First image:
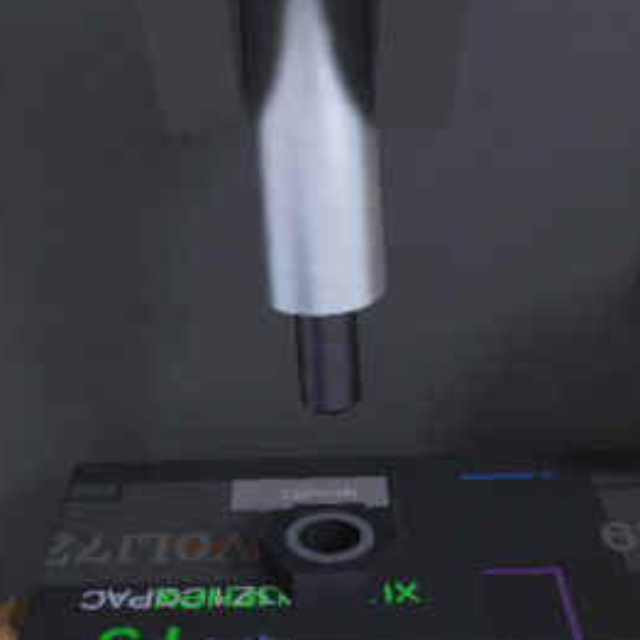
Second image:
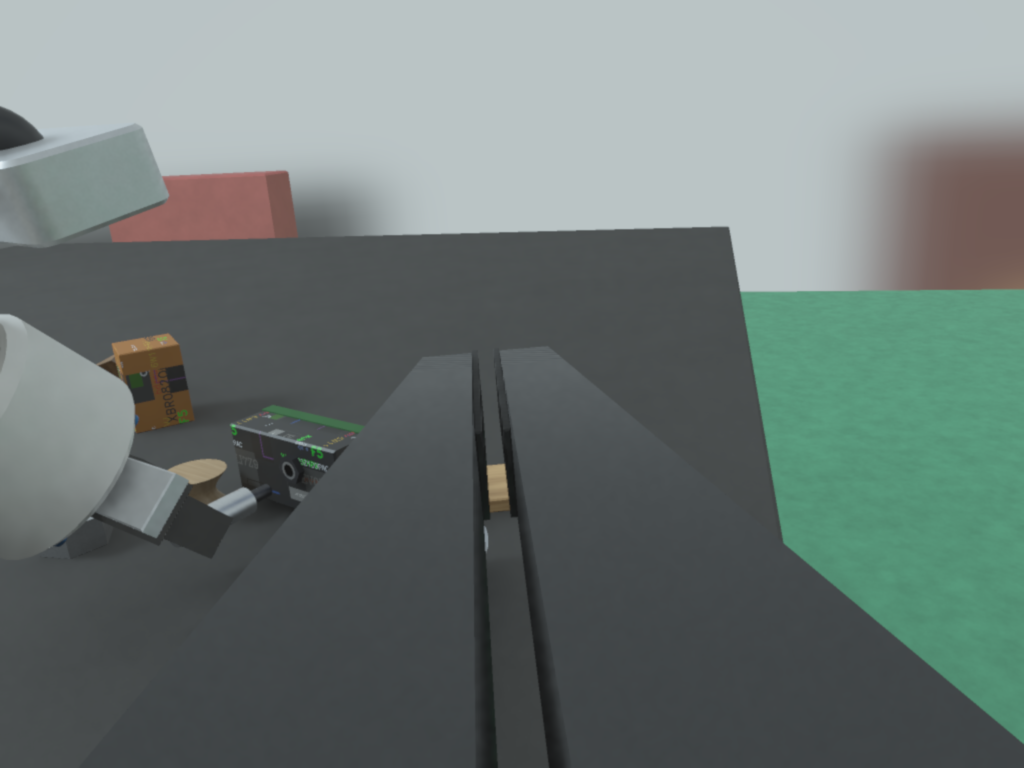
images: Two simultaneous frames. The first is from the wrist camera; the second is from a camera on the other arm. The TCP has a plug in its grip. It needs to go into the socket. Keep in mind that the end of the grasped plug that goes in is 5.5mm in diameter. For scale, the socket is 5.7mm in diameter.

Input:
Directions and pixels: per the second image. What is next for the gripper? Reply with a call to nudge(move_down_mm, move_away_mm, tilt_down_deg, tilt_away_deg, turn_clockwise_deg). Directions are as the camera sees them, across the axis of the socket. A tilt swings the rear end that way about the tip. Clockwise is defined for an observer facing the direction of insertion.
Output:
nudge(-3.4, -2.3, -1, 2, 0)
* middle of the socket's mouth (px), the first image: (329, 536)
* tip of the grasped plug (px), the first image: (331, 404)
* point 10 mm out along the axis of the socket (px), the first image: (327, 432)
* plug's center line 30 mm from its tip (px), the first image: (308, 80)
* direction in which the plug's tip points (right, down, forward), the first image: [0.07, 0.98, 0.21]
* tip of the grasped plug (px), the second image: (268, 489)
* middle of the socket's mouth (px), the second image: (288, 470)
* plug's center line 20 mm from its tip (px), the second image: (228, 510)
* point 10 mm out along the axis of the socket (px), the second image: (269, 479)
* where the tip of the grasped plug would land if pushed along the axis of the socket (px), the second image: (289, 479)
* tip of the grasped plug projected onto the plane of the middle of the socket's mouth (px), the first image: (334, 511)

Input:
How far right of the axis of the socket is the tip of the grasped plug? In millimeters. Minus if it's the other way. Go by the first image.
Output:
0.4
